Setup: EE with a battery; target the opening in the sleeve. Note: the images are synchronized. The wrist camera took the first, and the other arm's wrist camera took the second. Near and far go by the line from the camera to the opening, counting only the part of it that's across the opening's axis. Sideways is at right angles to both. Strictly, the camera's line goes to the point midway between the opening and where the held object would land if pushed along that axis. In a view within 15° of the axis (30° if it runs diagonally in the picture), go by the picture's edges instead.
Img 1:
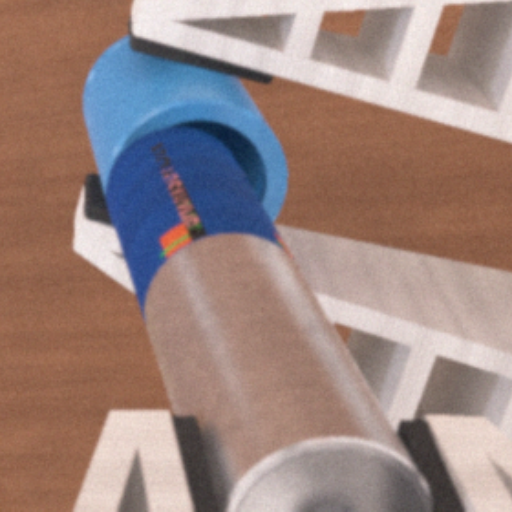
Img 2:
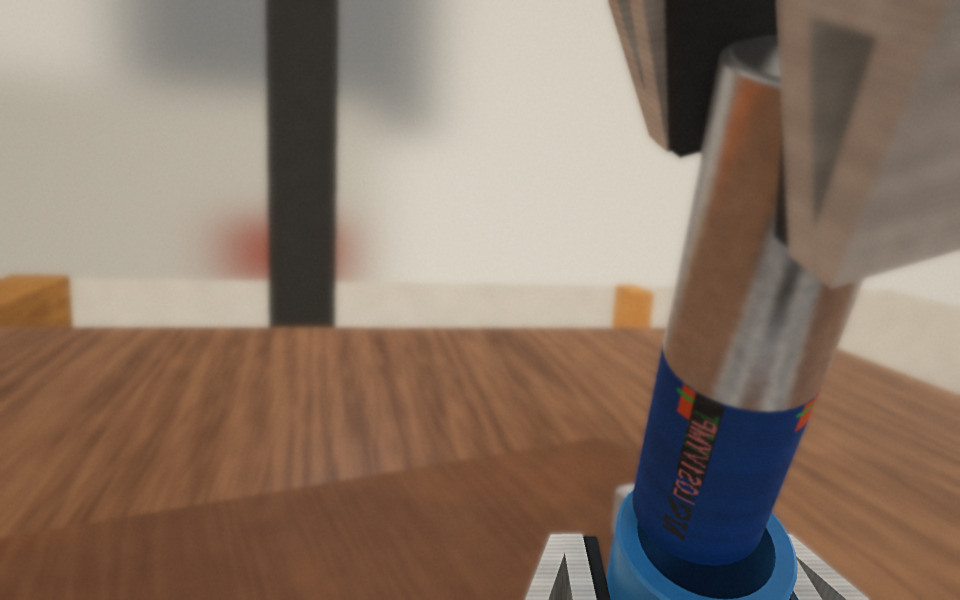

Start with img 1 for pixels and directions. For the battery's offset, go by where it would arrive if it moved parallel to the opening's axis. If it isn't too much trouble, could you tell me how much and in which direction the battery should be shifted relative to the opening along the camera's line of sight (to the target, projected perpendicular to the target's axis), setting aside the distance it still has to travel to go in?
1.2 mm away from the camera
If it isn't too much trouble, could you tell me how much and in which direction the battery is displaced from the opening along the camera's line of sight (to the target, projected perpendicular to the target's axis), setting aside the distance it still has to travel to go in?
1.2 mm toward the camera
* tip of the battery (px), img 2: (695, 510)
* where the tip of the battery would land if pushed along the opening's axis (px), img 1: (171, 183)
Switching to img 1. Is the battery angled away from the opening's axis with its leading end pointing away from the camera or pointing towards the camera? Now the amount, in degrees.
1 degree towards
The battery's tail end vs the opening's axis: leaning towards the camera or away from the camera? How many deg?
1 degree away
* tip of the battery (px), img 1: (173, 188)
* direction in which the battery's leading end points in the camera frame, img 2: [0.01, 0.81, 0.58]
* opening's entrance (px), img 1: (197, 184)
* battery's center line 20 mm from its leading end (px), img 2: (734, 379)
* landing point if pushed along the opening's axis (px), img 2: (694, 516)
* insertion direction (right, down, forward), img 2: [0.00, 0.83, 0.56]
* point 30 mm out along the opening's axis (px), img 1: (267, 344)
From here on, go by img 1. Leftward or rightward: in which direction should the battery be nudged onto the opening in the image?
Rightward
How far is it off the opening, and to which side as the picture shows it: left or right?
2.5 mm to the left
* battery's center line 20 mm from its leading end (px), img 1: (218, 289)
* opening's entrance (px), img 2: (704, 537)
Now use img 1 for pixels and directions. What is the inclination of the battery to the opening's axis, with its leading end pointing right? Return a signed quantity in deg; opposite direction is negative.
-1
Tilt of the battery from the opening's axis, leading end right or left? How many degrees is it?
1 degree left
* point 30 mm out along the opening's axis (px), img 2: (771, 316)
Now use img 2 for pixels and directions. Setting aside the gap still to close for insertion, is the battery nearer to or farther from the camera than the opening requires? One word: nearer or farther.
farther
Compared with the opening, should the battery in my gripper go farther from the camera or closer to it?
It should go closer to the camera.
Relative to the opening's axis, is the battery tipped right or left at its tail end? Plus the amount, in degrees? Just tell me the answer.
1 degree right
